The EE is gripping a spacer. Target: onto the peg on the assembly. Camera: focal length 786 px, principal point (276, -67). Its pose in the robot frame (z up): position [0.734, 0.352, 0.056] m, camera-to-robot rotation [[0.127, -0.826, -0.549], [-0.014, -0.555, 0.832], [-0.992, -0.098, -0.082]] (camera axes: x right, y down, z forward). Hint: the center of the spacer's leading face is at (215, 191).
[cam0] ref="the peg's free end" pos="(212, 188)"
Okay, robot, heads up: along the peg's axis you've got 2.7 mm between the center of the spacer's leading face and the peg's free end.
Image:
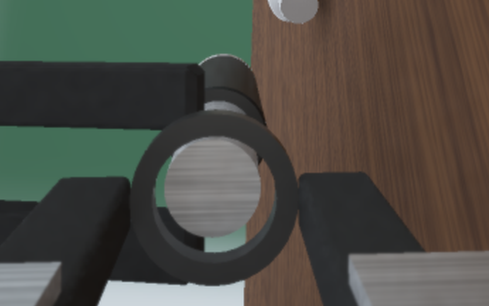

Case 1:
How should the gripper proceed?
It's lined up and straight, so guide it straight on.

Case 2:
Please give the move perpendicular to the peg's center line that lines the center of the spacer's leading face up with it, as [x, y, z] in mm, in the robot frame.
[-0.2, -0.1, 0.5]

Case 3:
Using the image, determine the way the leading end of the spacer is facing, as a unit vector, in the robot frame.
[-0.61, 0.79, -0.03]

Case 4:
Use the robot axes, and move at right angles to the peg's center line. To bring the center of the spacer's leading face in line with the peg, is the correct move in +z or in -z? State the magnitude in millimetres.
0.5 mm +z
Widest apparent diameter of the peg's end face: 99 px
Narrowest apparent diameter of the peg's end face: 95 px
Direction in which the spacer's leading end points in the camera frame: [-0.06, 0.07, 1.00]
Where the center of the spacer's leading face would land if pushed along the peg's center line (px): (215, 187)
